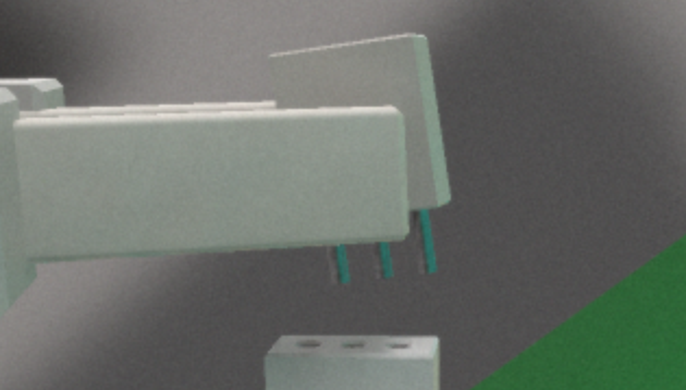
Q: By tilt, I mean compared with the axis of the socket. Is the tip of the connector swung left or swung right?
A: It's swung right.
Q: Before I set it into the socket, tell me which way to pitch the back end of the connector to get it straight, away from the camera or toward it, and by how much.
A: Toward the camera by 5°
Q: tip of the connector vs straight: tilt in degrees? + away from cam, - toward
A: -5°
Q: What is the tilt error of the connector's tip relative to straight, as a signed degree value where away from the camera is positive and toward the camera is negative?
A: -5°
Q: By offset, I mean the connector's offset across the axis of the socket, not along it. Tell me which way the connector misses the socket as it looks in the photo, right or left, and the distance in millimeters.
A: Right, 3.4 millimeters
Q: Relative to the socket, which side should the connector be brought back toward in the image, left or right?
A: Left
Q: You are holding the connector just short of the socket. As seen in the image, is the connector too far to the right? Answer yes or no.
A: Yes
